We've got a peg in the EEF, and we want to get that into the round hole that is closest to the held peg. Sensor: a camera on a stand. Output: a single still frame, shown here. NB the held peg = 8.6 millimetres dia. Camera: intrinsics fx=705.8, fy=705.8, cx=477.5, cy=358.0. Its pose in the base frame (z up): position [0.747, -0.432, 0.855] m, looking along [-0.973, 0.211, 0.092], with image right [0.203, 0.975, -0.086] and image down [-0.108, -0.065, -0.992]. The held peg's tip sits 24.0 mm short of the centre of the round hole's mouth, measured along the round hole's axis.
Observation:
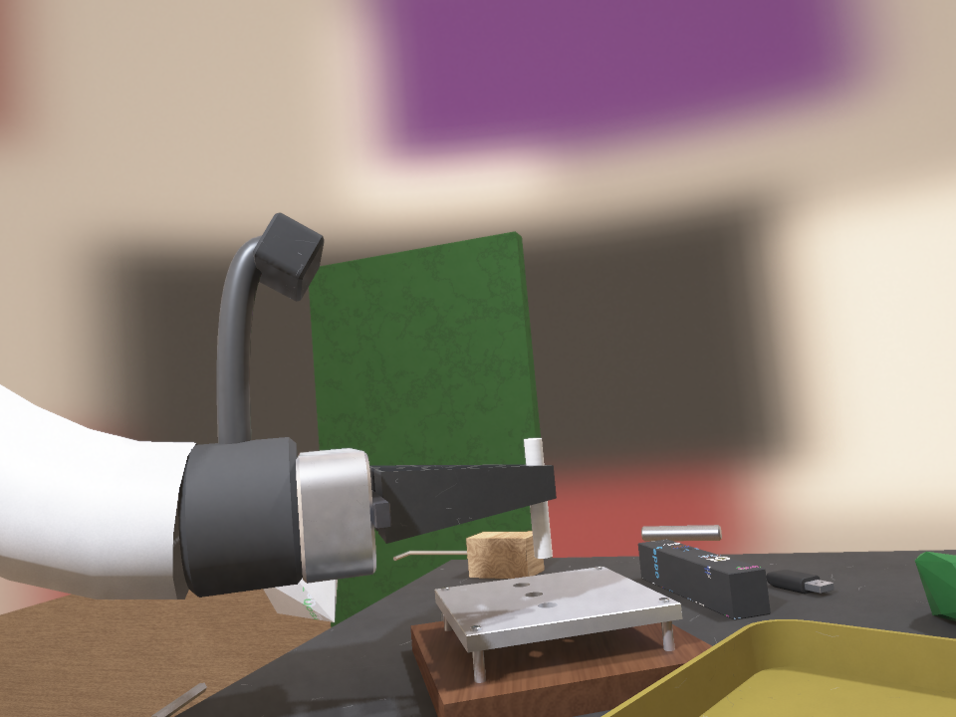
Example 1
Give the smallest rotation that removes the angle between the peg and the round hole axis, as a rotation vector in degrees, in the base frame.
[-1, -2, 0]
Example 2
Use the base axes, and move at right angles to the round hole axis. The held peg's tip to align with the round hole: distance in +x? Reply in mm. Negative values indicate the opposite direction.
-4.0
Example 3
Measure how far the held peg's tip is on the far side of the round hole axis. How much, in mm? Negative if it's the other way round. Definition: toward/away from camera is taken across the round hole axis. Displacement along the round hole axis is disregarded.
-4.1
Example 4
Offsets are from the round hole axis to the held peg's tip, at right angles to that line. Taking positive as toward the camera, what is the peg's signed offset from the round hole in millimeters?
+4.1 mm
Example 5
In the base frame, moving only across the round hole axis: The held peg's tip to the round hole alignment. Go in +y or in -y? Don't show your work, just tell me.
+y
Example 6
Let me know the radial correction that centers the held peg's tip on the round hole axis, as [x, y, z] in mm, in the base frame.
[-4.0, 1.0, 0.0]
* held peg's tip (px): (543, 556)
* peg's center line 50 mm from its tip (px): (533, 452)
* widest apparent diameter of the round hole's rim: 20 px
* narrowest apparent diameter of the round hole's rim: 5 px
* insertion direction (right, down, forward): [0.09, 0.99, -0.09]
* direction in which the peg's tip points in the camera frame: [0.09, 0.99, -0.05]
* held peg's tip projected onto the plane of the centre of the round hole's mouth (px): (548, 607)
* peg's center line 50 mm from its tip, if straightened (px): (533, 451)
